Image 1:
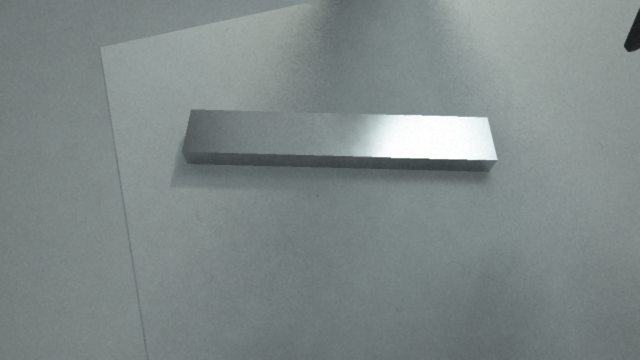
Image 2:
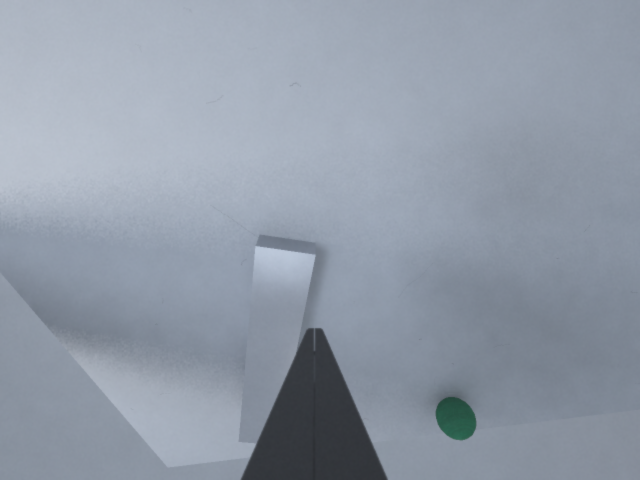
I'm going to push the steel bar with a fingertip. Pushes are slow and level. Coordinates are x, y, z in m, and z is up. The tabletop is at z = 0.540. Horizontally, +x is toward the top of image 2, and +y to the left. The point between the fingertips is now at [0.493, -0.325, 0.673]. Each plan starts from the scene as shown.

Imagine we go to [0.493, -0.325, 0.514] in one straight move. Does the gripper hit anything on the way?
Yes

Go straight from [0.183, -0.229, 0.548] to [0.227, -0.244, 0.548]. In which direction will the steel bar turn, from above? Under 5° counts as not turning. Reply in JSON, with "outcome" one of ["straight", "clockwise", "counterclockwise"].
{"outcome": "straight"}
